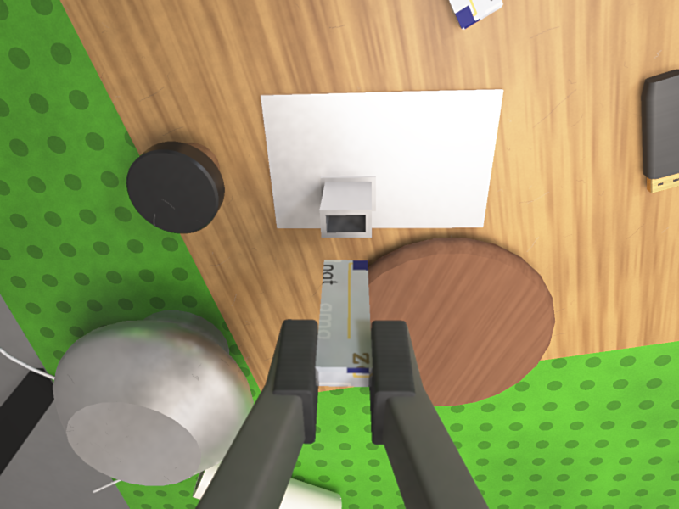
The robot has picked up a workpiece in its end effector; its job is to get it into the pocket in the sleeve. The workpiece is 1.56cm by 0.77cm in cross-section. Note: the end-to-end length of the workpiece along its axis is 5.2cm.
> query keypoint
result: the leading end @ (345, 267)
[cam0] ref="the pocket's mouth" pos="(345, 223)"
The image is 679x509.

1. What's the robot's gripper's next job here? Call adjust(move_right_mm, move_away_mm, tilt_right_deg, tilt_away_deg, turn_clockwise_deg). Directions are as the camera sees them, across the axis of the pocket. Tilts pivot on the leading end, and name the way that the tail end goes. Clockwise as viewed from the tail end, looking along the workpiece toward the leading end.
adjust(-1.4, -4.3, -2, -2, -2)
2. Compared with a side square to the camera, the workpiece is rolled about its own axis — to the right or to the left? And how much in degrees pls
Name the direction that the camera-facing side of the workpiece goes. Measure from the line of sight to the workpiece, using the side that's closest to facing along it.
left, 0.3°
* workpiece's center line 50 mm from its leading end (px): (343, 373)
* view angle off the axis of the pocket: 29.1°
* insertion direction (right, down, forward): [0.06, -0.54, 0.84]
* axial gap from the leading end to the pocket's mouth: 25 mm
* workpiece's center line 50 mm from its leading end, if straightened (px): (337, 368)
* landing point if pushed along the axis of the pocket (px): (348, 233)
